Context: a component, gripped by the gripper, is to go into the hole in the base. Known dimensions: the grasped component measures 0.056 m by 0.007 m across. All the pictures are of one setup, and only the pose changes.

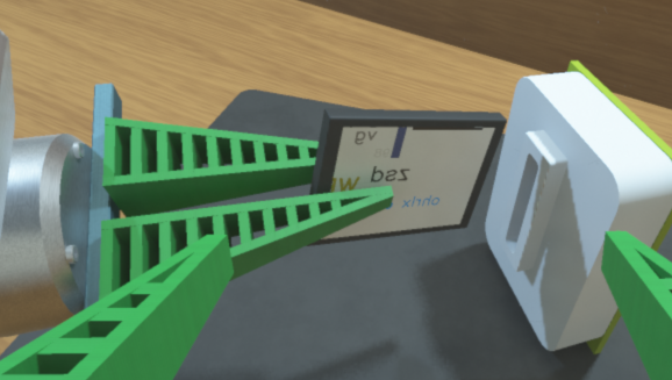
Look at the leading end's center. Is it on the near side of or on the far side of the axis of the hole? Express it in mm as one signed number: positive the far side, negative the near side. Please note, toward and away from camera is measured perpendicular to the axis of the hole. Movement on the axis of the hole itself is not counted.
-18.9

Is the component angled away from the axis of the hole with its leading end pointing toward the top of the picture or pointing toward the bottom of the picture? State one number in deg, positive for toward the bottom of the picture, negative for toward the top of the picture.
4.5

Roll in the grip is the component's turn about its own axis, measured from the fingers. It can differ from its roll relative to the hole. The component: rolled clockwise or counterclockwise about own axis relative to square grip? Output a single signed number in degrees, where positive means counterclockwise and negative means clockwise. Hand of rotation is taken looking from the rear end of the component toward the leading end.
24.0
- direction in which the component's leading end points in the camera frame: [0.86, -0.02, 0.51]

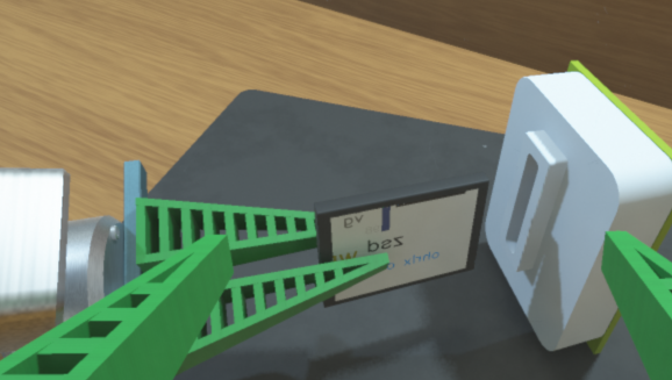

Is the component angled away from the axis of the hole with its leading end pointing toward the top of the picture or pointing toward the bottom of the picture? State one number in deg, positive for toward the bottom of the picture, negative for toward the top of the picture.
-1.5

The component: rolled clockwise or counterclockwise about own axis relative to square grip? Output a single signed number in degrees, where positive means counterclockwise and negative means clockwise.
24.8
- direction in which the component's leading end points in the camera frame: [0.93, -0.15, 0.34]

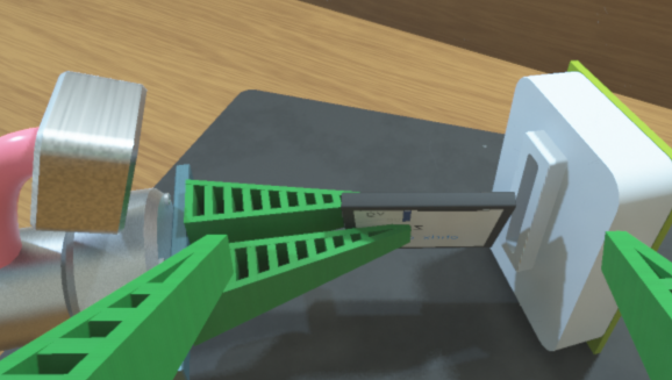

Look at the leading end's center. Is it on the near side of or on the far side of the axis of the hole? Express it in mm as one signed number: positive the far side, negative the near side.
1.6

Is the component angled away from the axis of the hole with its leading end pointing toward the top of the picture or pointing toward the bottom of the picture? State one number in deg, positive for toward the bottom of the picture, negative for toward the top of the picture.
10.1

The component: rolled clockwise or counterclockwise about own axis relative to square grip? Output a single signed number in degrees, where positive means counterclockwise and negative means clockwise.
-22.5
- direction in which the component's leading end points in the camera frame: [0.99, 0.01, 0.11]

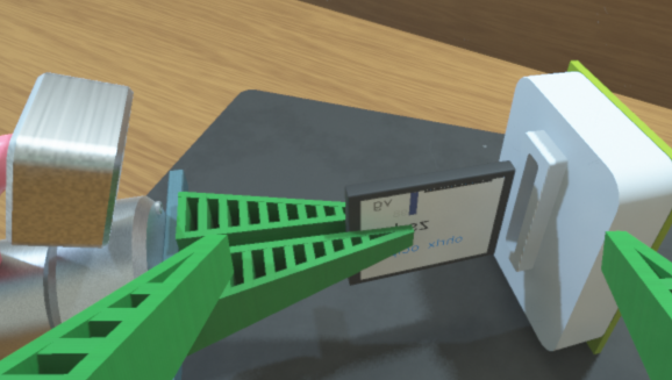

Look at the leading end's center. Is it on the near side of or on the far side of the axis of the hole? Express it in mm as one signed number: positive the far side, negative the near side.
0.0

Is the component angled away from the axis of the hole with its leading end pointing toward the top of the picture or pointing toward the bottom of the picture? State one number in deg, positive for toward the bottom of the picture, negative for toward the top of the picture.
0.0

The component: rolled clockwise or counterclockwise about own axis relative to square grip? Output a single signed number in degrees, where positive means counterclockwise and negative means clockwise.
0.0
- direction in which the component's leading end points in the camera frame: [0.94, -0.13, 0.32]
